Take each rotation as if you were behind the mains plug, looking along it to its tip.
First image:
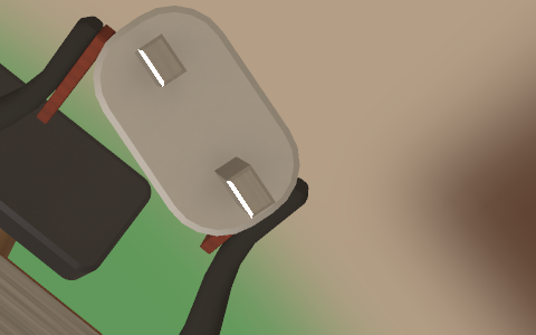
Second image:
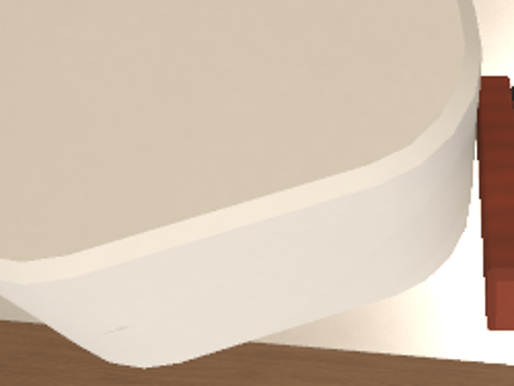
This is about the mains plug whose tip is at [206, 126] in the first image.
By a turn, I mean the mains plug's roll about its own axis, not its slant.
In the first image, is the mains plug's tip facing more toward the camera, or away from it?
Toward
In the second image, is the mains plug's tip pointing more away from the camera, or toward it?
Away
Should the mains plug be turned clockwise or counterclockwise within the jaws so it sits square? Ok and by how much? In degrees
Clockwise, 18°
